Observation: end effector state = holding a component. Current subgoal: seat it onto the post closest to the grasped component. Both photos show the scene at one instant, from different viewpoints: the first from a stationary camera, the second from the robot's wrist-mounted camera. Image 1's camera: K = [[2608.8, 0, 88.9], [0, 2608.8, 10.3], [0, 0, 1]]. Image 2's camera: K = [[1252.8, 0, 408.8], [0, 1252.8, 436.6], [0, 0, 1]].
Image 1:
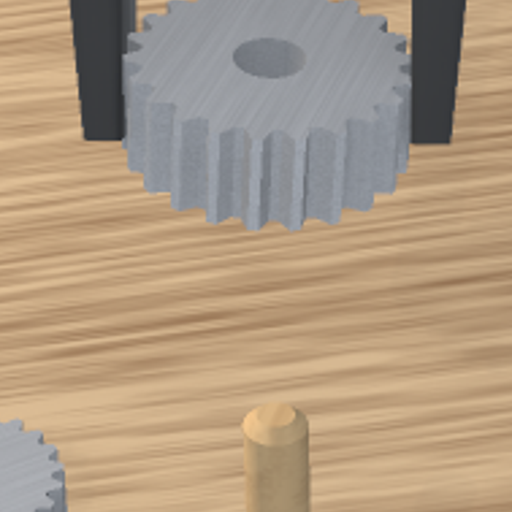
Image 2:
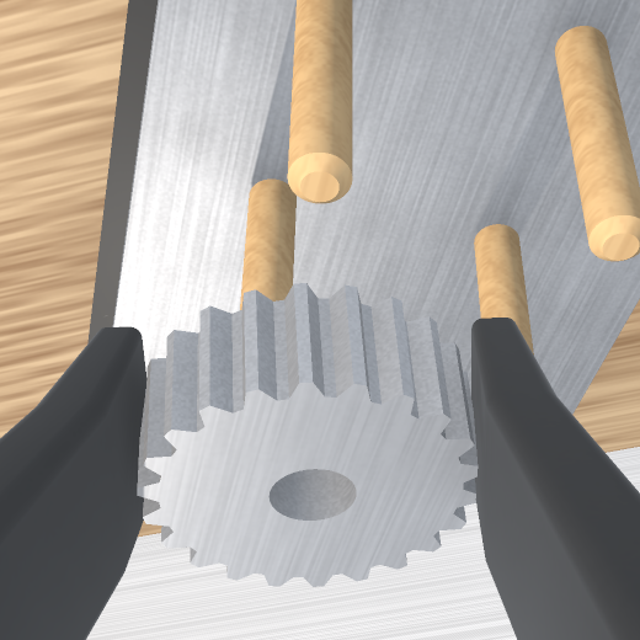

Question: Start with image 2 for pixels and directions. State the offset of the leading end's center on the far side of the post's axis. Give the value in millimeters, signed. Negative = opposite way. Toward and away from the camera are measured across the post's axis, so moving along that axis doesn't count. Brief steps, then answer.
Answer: Image 2: leading end at [307, 399], post at [319, 186]
Image 1: leading end at [265, 146], post at [275, 414]
Let g be the gap along the axis, d the offset away from image 2's camera, and s the offset to the right in image 2
s ≈ -0.8 mm
In image 2 it looks 23.0 mm out along the axis: 0.63 g + 0.77 d = 23.0
In image 1 it looks 33.0 mm out along the axis: 0.78 g - 0.62 d - 0.1 s = 33.0
Solving: g = 40.0 mm, d = -2.8 mm
=> -2.8
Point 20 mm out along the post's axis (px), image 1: [271, 290]
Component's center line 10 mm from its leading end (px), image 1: [268, 78]
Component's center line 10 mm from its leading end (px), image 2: [311, 472]
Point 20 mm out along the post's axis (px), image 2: [317, 292]
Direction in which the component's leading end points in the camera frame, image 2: [-0.10, -0.78, 0.62]
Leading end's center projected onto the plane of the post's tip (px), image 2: [314, 168]
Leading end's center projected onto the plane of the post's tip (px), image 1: [272, 399]
